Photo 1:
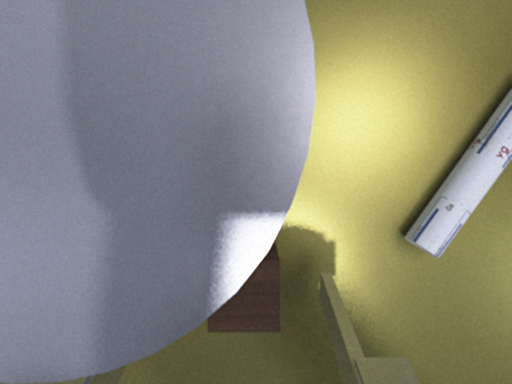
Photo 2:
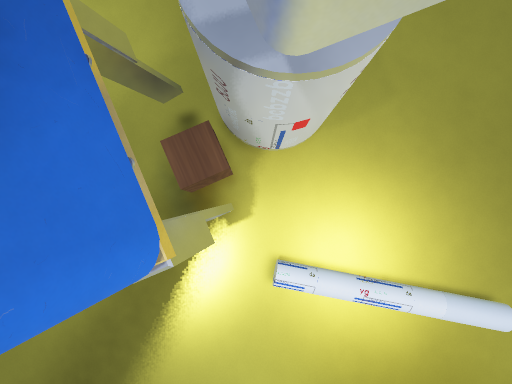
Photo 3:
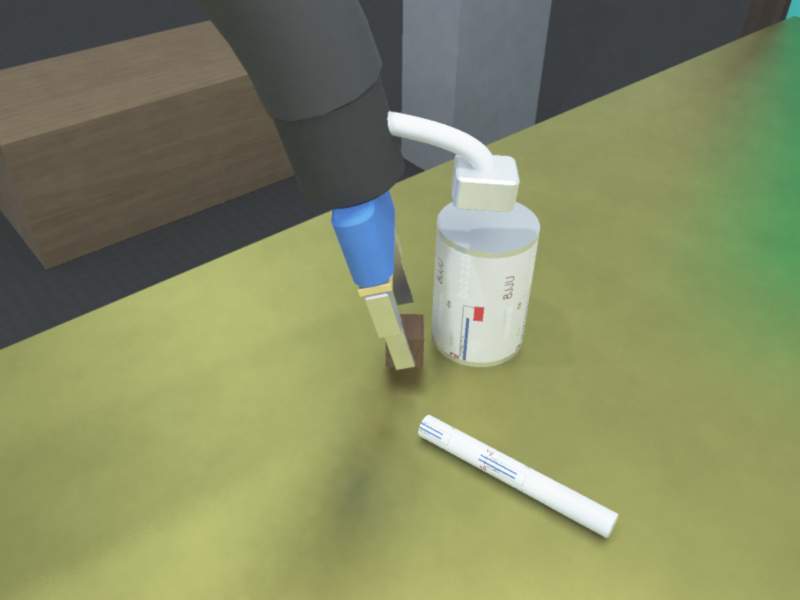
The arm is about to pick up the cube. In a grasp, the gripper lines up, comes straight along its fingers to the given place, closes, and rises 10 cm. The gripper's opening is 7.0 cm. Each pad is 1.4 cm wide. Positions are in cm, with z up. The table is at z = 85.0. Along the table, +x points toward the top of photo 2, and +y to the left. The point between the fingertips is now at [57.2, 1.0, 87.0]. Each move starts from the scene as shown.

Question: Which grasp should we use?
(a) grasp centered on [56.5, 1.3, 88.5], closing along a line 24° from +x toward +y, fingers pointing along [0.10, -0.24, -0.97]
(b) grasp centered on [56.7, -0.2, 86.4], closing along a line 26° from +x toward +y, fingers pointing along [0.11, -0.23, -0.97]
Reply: (b)
